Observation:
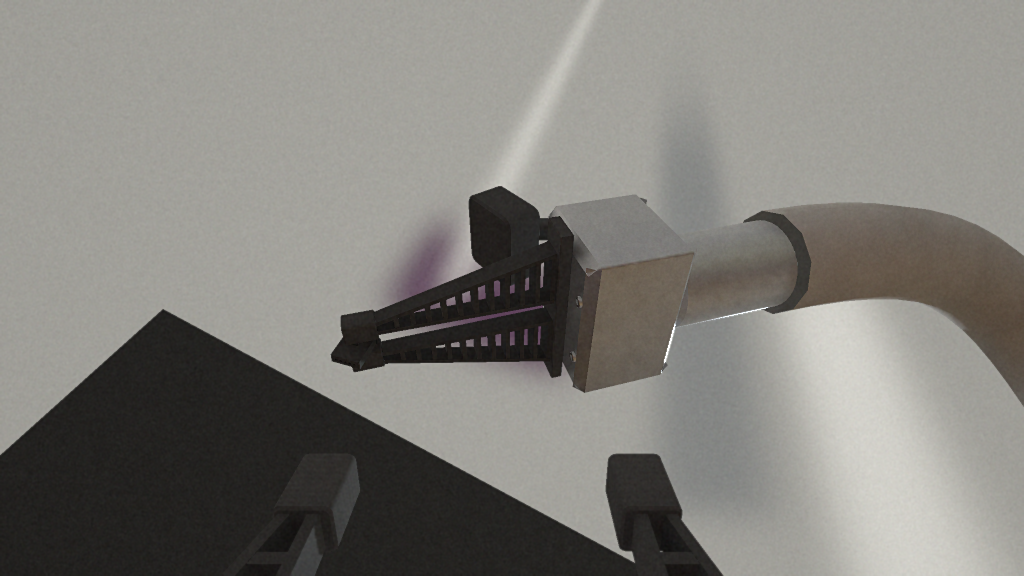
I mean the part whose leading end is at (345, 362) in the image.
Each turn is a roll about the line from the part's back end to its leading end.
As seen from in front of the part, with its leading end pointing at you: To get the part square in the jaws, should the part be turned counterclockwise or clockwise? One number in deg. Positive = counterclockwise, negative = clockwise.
8

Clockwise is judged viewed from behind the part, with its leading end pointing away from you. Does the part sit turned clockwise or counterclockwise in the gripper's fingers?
Counterclockwise

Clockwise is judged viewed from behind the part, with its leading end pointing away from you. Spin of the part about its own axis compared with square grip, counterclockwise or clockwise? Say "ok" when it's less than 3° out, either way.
Counterclockwise
